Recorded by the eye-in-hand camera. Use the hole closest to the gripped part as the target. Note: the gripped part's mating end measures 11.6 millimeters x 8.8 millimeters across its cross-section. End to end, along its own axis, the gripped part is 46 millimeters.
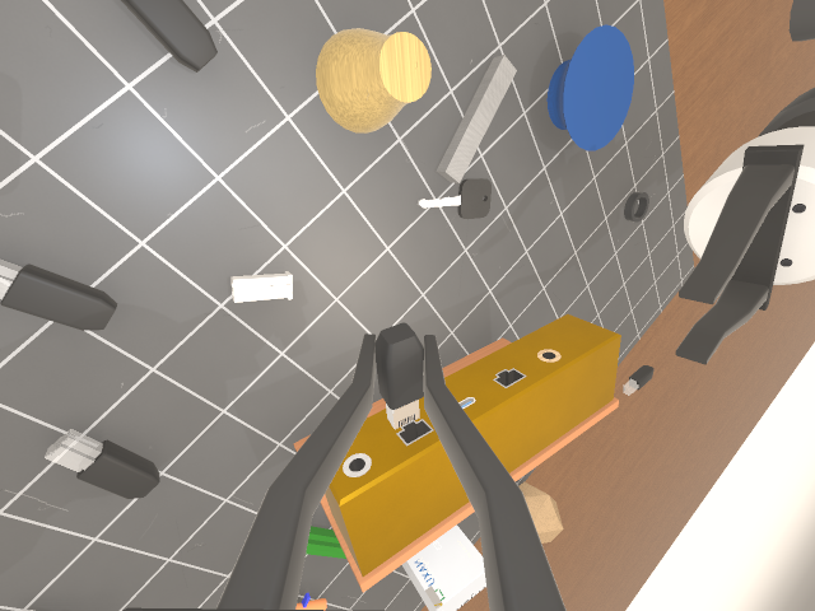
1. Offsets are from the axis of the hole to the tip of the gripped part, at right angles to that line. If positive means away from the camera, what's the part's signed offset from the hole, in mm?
-2 mm
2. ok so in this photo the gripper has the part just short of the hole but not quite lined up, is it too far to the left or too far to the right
too far to the left
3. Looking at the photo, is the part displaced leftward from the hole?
Yes
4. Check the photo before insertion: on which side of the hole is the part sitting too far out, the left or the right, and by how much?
The left, 4 mm
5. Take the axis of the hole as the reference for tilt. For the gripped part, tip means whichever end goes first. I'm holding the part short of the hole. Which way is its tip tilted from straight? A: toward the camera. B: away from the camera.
B
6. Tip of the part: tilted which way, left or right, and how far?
5° to the left
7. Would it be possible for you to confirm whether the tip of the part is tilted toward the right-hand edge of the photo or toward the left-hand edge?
It is tilted toward the left-hand edge.
